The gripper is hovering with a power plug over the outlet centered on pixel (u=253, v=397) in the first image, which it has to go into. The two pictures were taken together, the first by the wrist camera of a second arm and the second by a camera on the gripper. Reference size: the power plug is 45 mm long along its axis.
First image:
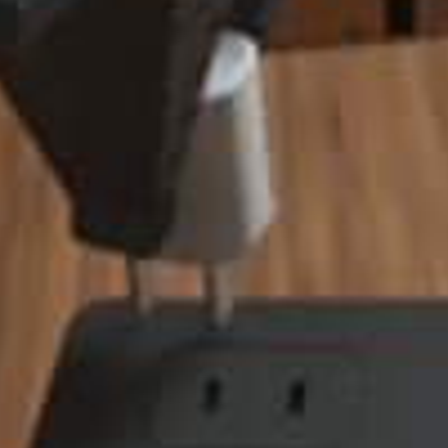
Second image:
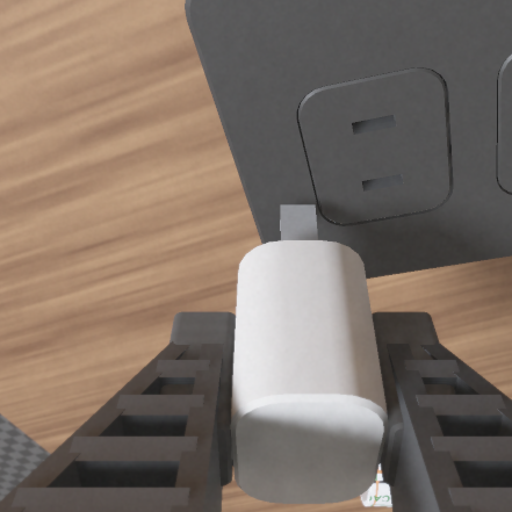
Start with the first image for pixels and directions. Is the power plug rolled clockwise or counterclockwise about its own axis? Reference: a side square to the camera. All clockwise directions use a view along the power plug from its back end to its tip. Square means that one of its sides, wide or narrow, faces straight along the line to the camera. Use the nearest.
clockwise
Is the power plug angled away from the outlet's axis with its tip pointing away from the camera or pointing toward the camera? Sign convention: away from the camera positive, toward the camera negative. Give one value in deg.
0
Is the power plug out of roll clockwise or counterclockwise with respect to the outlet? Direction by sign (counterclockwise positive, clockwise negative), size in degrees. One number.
-13
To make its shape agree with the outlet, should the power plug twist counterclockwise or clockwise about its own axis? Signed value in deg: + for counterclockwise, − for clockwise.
13
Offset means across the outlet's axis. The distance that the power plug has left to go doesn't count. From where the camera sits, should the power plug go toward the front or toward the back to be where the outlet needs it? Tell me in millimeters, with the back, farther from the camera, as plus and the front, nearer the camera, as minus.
-20 mm
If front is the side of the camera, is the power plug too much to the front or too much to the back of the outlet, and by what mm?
Too much to the back, 20 mm.
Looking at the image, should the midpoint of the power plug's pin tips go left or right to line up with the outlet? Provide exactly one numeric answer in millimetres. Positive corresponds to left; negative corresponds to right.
-9
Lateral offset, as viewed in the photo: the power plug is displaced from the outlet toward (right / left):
Left
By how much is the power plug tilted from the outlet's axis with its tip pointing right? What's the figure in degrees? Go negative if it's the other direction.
0
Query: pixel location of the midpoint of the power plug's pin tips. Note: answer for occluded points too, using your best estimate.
(183, 312)
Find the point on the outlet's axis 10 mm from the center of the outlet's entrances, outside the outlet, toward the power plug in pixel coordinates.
(247, 343)
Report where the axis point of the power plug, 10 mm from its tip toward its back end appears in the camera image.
(176, 259)
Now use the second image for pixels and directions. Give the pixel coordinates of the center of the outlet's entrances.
(378, 154)
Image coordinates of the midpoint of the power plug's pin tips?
(296, 232)
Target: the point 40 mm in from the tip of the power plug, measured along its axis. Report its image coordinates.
(305, 425)
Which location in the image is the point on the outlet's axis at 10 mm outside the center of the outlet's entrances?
(386, 190)
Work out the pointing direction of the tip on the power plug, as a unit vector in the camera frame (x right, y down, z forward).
[0.00, -0.66, 0.75]
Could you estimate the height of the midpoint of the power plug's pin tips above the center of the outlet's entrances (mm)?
2 mm
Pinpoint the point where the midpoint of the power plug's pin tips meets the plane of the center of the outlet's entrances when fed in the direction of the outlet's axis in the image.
(296, 224)
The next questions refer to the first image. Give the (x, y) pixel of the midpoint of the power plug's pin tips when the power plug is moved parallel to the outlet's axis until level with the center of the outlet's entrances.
(185, 324)
